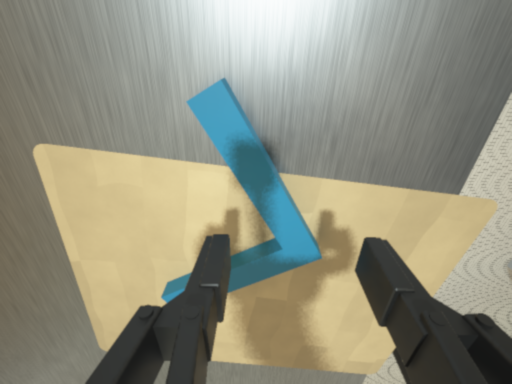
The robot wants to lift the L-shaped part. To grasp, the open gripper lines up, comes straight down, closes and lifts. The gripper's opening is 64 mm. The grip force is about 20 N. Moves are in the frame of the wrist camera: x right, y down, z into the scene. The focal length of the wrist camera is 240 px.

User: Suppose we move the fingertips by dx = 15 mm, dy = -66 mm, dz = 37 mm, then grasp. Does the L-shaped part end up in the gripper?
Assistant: No.
